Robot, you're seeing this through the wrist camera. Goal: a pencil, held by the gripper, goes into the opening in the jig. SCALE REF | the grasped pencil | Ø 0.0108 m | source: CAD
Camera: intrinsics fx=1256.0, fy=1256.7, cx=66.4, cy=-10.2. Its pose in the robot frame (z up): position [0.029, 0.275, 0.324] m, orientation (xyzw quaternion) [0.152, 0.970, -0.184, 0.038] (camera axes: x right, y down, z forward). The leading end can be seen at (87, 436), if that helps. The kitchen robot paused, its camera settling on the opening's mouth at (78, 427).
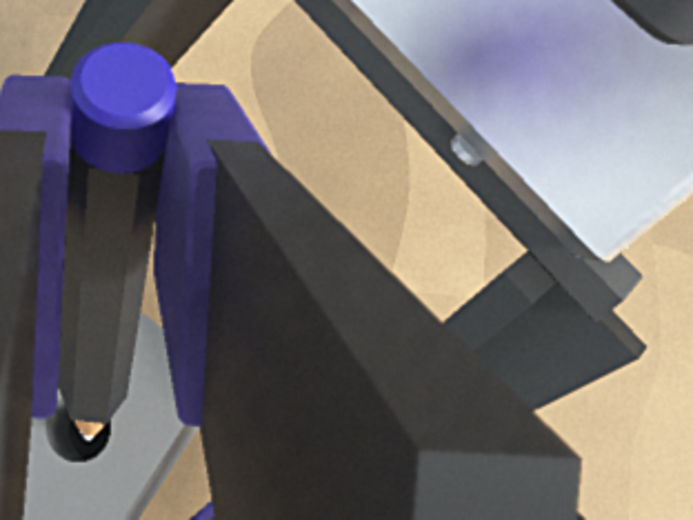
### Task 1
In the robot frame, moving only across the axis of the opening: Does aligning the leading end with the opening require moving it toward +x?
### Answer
yes
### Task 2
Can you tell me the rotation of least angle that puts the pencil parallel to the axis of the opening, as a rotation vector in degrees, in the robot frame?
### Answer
[-15, 13, 0]
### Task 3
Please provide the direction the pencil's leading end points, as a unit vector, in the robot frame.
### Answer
[0.23, 0.26, -0.94]
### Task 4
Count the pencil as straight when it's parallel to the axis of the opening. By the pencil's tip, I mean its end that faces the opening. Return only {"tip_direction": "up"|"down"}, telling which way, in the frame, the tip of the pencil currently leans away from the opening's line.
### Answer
{"tip_direction": "down"}
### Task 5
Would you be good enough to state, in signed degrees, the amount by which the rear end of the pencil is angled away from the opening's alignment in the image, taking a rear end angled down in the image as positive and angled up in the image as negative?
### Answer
-18°
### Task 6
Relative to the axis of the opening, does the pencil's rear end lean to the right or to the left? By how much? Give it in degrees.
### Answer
right, 8°
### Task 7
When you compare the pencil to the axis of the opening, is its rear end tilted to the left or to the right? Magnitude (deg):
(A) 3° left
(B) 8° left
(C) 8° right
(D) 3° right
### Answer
C
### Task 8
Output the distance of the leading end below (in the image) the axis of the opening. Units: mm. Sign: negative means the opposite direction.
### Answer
2
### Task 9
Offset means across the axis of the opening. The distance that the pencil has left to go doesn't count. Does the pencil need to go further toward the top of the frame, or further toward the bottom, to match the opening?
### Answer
Further toward the top
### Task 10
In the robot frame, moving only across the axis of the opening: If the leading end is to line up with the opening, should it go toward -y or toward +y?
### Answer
-y
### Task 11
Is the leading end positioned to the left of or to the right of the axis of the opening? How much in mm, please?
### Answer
right, 2 mm
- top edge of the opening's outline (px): (78, 392)
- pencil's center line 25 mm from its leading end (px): (93, 380)
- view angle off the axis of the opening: 7°
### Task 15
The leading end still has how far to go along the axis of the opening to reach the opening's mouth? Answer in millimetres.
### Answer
Unclear from nearly end-on: roughly 0 to 10 mm. A side view would help.
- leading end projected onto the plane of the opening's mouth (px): (88, 436)
